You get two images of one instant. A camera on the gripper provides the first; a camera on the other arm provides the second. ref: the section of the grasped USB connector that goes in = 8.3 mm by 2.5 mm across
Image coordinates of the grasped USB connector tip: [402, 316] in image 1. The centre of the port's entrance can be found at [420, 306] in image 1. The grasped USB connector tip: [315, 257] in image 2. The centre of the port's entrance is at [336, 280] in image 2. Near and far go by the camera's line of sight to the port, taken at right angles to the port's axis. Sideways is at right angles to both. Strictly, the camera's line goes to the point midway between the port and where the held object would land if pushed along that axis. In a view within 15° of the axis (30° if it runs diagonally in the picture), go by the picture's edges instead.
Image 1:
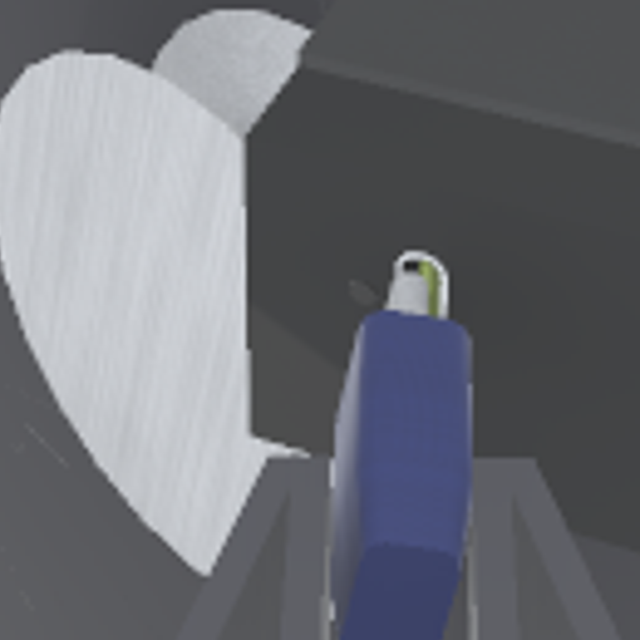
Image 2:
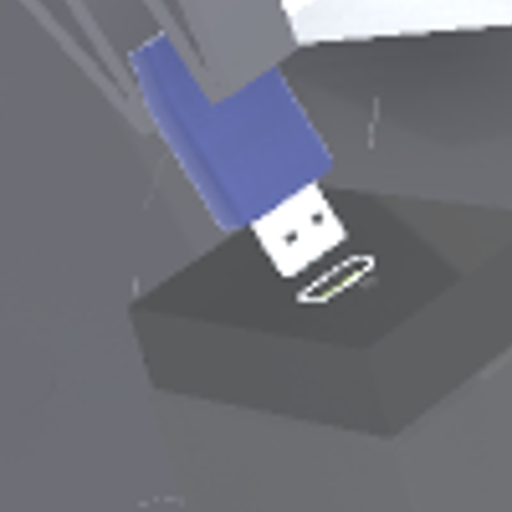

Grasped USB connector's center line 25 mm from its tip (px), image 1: [399, 575]
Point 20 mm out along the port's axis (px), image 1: [313, 491]
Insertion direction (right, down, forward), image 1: [0.38, -0.47, 0.80]
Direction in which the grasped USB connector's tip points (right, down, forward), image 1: [0.03, -0.48, 0.88]
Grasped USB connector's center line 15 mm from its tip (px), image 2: [239, 132]
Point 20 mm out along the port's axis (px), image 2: [284, 104]
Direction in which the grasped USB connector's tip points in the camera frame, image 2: [0.53, 0.85, 0.07]
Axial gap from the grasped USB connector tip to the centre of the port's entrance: 3.7 mm
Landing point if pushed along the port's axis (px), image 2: [325, 289]
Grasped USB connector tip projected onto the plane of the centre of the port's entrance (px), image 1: [420, 285]

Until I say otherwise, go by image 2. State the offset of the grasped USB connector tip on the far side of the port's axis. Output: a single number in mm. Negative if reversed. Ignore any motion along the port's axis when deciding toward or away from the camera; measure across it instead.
-1.3

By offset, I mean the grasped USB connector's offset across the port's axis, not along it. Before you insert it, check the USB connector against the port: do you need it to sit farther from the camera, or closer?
Farther

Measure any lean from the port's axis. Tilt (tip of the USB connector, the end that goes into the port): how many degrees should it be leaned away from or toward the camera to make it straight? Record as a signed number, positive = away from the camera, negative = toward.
15°

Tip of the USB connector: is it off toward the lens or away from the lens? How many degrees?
Toward the lens, 15°

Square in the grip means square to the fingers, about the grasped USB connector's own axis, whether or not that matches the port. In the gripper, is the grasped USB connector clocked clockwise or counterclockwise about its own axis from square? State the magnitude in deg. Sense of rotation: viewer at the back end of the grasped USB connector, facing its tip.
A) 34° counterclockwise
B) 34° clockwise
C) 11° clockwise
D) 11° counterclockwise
C

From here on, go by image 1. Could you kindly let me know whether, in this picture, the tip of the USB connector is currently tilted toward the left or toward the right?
The tip is tilted toward the left.
